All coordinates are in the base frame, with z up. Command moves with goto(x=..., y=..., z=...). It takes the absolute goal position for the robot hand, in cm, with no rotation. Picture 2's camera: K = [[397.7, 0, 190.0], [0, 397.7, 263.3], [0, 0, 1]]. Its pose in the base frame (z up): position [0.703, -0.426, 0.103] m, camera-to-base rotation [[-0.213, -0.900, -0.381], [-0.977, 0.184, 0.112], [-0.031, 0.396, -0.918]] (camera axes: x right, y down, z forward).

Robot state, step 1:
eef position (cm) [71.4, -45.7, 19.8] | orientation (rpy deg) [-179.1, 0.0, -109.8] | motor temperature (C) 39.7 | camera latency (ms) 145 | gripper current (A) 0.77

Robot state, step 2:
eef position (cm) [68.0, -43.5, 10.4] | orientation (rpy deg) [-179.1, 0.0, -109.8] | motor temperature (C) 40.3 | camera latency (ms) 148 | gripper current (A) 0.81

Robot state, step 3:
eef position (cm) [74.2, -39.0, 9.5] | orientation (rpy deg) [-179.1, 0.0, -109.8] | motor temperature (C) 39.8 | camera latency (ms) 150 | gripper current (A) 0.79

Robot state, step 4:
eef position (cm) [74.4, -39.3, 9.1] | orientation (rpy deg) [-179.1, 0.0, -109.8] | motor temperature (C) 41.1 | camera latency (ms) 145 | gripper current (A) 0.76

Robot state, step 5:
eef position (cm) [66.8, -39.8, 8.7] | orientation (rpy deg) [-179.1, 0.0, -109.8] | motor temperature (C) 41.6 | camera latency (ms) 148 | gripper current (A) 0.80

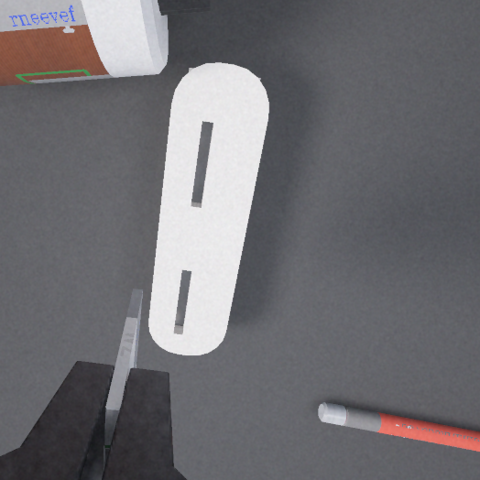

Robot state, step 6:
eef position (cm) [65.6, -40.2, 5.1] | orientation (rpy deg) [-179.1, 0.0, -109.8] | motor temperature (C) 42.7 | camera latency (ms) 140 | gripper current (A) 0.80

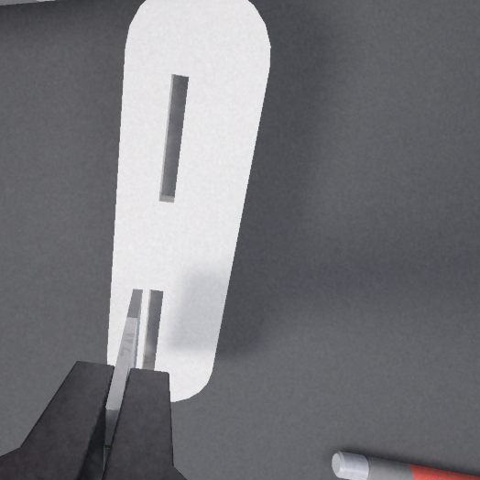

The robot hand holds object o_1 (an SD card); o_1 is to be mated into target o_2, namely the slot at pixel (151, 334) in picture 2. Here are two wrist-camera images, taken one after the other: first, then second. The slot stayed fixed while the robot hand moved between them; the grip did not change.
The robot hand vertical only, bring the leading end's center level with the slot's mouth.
goto(x=65.6, y=-40.2, z=4.2)
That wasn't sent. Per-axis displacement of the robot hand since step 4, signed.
[-8.8, -0.9, -4.0]
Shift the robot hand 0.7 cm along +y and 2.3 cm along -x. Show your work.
Now at [65.6, -40.2, 5.1]
Move by [-2.3, 0.7, 0.0]
x: 65.6 - 2.3 = 63.3
y: -40.2 + 0.7 = -39.5
z: 5.1 + 0.0 = 5.1
Answer: goto(x=63.3, y=-39.5, z=5.1)
